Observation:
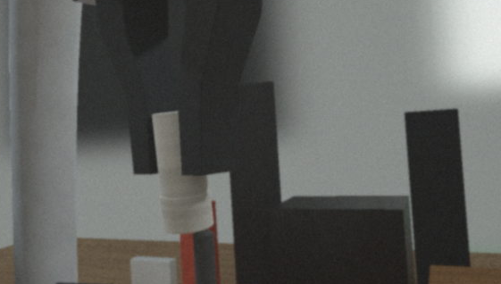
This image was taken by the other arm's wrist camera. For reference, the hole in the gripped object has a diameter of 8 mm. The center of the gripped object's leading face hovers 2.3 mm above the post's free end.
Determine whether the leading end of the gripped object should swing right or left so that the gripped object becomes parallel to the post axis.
left
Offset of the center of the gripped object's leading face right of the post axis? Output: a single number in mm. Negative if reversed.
-4.9
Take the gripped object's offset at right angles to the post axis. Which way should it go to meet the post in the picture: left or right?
Right
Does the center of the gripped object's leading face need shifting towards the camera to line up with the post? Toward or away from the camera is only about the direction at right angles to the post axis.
no
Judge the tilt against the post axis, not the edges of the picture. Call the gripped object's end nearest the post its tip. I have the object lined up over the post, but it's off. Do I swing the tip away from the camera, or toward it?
Toward the camera.
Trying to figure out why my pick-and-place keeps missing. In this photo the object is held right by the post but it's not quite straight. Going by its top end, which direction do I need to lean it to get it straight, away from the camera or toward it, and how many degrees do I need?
Away from the camera, 4.5°
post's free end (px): (202, 230)
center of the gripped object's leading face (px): (188, 226)
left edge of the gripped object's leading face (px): (163, 229)
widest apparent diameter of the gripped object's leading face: 50 px
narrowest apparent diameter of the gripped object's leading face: 13 px
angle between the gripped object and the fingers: 5.3 degrees
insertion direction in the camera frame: [0.06, 1.00, -0.04]
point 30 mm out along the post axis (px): (197, 144)
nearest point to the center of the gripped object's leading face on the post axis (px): (202, 223)
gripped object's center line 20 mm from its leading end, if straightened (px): (185, 168)
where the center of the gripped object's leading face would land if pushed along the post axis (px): (188, 233)
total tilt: 5.3 degrees
